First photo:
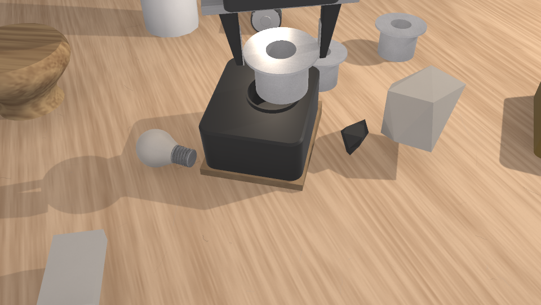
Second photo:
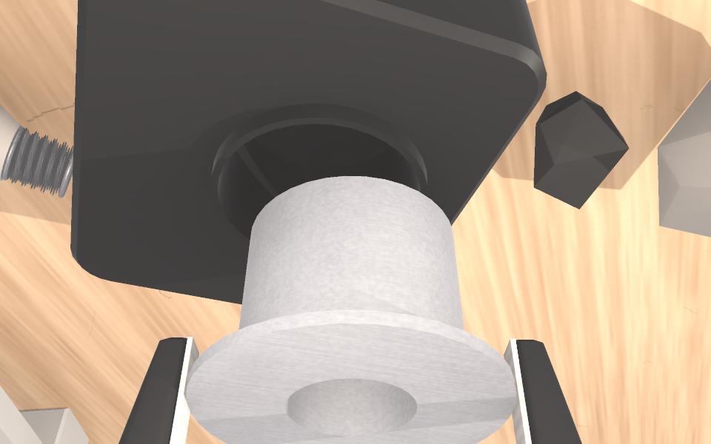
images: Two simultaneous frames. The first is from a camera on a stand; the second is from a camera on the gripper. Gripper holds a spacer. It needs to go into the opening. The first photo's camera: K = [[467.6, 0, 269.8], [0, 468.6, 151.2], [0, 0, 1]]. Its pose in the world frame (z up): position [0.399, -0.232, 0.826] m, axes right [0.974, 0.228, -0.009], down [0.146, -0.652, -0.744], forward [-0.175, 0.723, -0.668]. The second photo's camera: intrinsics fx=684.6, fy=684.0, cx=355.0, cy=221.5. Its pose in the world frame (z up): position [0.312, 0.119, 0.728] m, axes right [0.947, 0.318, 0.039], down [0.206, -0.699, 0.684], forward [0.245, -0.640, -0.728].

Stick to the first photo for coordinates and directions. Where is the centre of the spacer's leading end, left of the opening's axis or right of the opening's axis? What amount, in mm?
Right, 6.3 mm
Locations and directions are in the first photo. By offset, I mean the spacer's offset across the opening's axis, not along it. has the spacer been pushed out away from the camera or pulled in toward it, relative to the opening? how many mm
pulled in toward the camera, 4.0 mm
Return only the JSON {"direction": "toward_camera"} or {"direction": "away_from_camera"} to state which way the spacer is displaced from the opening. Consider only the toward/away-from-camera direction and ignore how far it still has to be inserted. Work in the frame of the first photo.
{"direction": "toward_camera"}
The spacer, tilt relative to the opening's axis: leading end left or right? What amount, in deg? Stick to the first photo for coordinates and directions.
0.0 degrees
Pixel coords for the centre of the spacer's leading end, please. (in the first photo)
(281, 86)
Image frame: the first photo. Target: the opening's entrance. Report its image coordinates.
(273, 90)
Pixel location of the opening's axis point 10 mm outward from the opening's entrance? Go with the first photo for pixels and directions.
(272, 79)
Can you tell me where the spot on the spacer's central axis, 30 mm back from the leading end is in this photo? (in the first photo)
(281, 51)
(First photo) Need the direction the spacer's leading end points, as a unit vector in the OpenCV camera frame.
[0.04, 0.66, 0.75]
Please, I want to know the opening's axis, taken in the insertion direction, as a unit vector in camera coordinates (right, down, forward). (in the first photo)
[0.04, 0.66, 0.75]
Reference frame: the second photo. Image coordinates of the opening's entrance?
(319, 199)
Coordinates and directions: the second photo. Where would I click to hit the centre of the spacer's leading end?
(352, 245)
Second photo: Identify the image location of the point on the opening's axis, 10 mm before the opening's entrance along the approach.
(317, 242)
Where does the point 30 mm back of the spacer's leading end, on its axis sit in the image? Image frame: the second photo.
(351, 400)
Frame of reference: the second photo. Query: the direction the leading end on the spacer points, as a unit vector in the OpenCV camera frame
[0.00, -0.77, 0.64]
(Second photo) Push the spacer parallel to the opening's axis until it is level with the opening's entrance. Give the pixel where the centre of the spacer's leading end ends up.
(352, 215)
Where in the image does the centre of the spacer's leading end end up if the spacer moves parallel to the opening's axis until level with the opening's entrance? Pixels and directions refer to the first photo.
(282, 94)
